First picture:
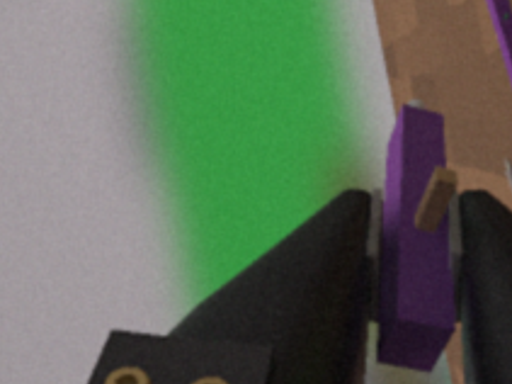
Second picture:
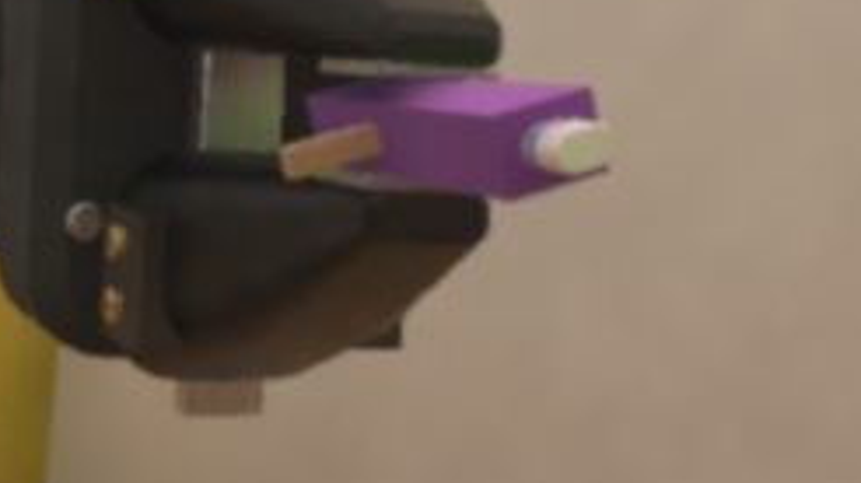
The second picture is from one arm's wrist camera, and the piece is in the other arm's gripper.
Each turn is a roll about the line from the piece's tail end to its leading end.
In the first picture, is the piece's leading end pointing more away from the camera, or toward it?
Away

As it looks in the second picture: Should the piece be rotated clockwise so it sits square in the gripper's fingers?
Yes

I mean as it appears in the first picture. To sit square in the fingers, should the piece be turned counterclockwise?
Yes

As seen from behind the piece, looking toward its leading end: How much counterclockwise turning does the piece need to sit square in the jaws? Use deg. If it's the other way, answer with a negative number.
+18

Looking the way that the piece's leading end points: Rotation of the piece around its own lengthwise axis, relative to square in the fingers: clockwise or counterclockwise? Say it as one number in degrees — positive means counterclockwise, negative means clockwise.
-18
